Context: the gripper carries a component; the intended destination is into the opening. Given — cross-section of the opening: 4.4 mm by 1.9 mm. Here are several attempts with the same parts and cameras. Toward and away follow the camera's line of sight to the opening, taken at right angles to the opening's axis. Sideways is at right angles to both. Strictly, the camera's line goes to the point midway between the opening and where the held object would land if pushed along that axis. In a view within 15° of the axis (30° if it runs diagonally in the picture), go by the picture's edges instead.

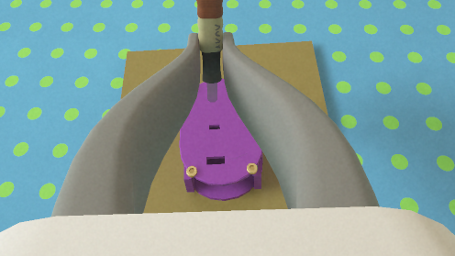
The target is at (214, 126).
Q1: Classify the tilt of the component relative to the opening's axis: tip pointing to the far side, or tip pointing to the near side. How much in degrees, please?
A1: 4° to the near side

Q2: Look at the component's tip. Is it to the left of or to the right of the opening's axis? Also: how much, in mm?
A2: 0.4 mm right

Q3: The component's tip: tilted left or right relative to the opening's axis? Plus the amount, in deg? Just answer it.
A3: 3° left
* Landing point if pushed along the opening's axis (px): (215, 121)
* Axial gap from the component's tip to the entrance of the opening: 15.4 mm

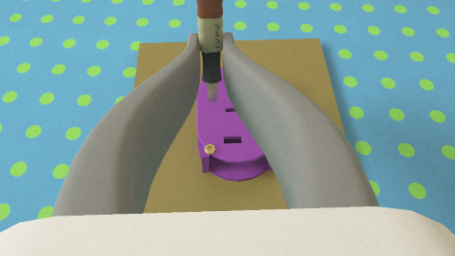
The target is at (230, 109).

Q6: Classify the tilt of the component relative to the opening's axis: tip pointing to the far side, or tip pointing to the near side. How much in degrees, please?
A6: 0°

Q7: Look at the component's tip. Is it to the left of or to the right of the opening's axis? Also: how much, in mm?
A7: 7.7 mm left

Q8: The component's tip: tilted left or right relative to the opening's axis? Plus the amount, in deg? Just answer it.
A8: 0°
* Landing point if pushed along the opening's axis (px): (213, 122)
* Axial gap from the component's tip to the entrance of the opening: 14.7 mm

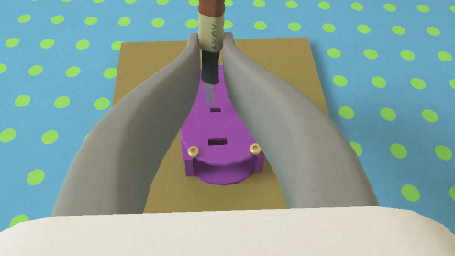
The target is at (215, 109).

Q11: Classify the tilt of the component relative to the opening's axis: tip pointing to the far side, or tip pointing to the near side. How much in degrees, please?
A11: 1° to the near side

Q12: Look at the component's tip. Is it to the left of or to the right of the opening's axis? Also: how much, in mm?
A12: 2.6 mm left

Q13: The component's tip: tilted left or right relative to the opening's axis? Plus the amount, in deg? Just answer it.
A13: 1° left
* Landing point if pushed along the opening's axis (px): (209, 113)
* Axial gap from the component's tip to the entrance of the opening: 6.5 mm

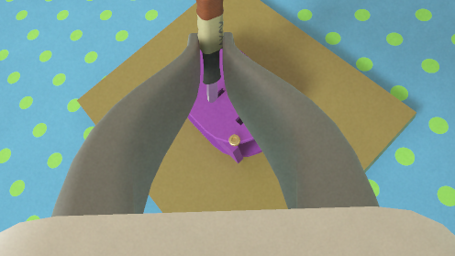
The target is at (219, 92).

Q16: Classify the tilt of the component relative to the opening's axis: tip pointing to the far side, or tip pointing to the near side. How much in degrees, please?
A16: 5° to the near side

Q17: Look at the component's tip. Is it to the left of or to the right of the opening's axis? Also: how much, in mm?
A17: 4.2 mm left

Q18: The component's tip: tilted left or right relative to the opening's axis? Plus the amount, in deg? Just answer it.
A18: 14° left

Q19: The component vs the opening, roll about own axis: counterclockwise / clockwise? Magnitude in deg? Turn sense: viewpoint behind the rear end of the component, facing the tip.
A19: 11° clockwise
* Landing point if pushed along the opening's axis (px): (212, 102)
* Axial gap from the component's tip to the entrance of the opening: 0.4 mm

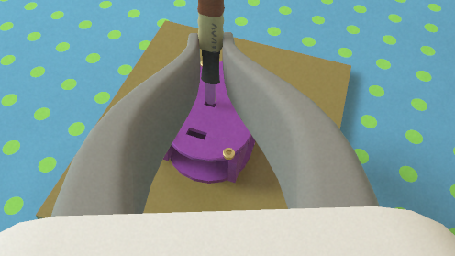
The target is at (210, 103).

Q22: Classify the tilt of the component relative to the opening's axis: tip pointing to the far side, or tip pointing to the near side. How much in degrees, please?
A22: 0°

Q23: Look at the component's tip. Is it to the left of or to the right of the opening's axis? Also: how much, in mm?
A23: 0.1 mm right

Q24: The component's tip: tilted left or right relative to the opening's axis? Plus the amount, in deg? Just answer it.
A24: 1° left
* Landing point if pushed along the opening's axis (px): (210, 103)
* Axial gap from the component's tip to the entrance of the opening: 0.2 mm
